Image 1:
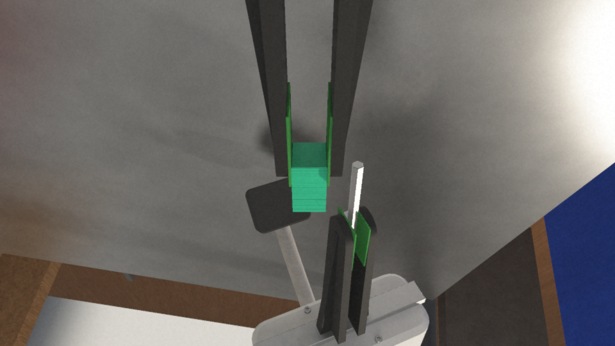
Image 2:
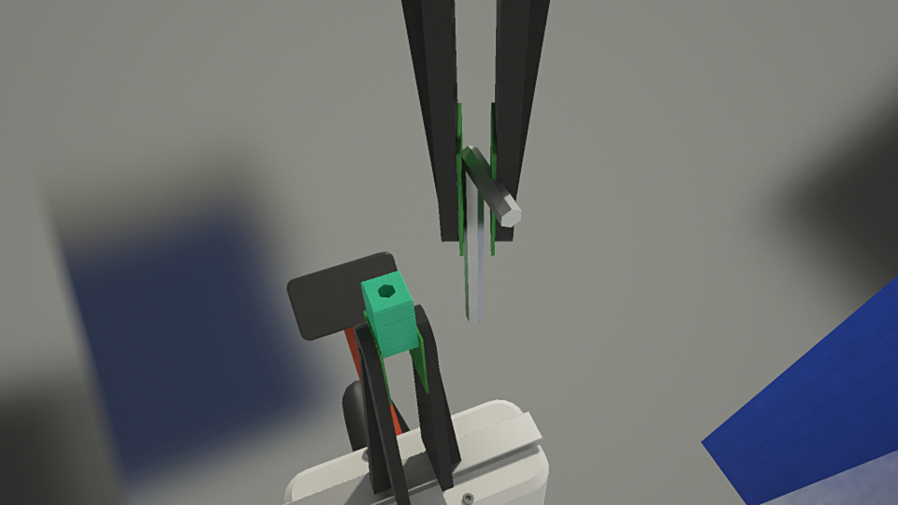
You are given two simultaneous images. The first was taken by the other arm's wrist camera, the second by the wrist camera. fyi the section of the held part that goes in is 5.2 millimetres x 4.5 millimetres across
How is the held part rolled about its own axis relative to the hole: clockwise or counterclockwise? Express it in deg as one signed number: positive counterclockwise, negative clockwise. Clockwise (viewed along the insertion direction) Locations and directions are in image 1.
0
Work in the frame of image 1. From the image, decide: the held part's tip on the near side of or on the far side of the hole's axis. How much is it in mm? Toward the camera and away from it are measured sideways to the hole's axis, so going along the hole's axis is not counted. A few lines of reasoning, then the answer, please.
Leading end at [357, 164], hole at [309, 199]
Gap along the axis ≈ 0.1 mm
Pushed straight in, it lands at [358, 164]
Its miss has a component of 37.7 px to the far side
Scale that way ≈ 1.79 px/mm
Offset = 37.7 / 1.79 = 21.1 mm
So: Far side, 21.1 mm
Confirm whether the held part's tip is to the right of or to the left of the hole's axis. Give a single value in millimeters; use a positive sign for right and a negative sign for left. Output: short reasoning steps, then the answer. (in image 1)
Leading end at [357, 164], hole at [309, 199]
Gap along the axis ≈ 0.1 mm
Pushed straight in, it lands at [358, 164]
Its miss has a component of 46.6 px right
Scale that way ≈ 2.47 px/mm
Offset = 46.6 / 2.47 = 18.9 mm
So: 18.9
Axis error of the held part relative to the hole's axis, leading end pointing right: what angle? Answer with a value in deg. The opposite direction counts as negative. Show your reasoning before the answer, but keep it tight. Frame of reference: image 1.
Leading end at [357, 164]
30 mm back along its center line: [353, 210]
If it were straight, that would be at [353, 210]
The difference has a component of 0.0 px right
At about 2.14 px/mm, that's 0.0 / 2.14 = 0.0 mm
Its rear end leans asin(0.0 / 30) = 0° that way
So: 0
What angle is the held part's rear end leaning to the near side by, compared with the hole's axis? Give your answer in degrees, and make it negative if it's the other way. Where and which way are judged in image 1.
0
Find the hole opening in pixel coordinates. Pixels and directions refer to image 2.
[386, 291]
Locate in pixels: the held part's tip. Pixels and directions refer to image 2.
[474, 317]
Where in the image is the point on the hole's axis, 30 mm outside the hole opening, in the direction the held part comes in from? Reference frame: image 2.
[374, 219]
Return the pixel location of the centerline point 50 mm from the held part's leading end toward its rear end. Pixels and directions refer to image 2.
[473, 186]
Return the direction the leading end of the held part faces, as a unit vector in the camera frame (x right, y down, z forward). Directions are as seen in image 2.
[0.03, 0.68, 0.73]
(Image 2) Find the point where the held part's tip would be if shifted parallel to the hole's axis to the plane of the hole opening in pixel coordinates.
[474, 317]
